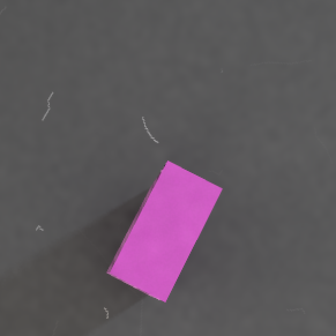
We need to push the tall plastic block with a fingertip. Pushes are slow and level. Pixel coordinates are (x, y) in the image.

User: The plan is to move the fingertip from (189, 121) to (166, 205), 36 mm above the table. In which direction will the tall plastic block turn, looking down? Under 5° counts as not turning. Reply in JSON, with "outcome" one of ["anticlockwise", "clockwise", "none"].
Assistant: {"outcome": "none"}
